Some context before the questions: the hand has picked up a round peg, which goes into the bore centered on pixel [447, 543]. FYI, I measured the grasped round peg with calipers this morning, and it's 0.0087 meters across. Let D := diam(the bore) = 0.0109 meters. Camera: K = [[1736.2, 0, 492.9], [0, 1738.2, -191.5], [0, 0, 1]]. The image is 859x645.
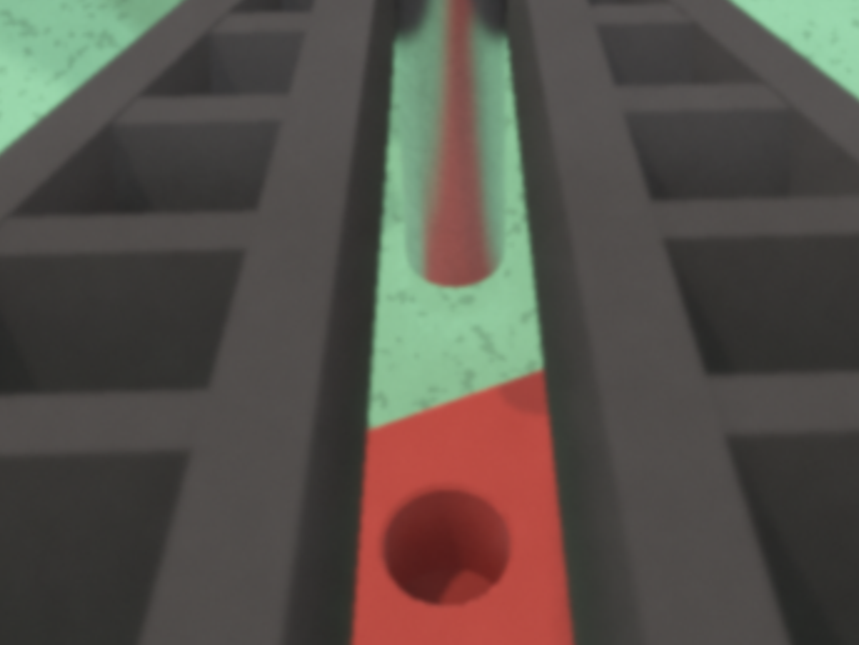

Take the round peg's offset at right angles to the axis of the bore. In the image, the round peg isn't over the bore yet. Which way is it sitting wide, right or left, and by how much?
Right, 1.3 mm
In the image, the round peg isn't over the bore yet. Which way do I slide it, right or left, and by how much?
Left, 1.3 mm
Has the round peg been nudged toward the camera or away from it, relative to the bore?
Away from it
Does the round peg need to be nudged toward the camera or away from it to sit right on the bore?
Toward it
